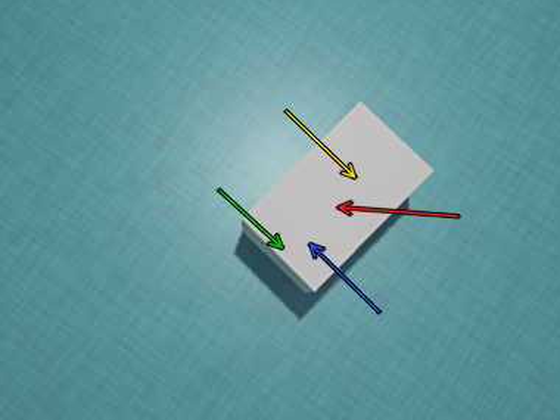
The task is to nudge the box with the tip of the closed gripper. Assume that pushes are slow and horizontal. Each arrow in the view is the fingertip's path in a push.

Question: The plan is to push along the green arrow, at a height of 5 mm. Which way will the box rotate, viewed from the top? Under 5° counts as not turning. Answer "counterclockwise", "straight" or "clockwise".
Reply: counterclockwise
